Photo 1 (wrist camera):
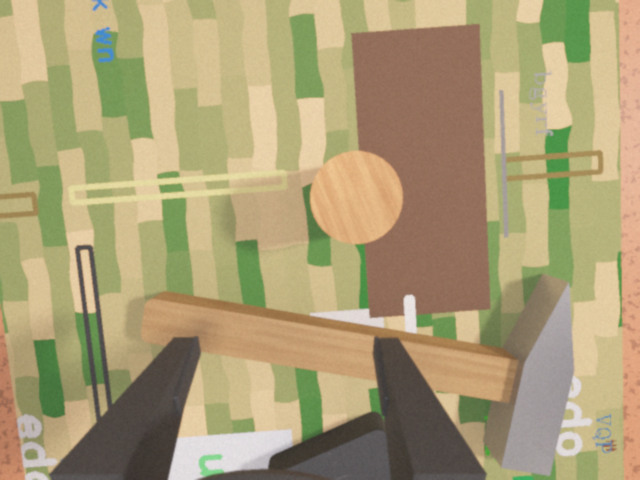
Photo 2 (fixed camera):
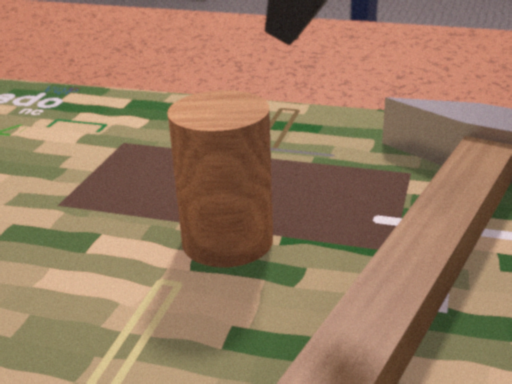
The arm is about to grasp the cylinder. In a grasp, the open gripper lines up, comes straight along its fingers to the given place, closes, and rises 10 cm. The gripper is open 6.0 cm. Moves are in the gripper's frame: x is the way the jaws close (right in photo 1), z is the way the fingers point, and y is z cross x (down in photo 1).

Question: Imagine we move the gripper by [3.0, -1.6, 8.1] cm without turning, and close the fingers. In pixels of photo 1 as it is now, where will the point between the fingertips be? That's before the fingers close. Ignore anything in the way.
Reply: [357, 202]

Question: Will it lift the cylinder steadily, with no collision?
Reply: Yes.
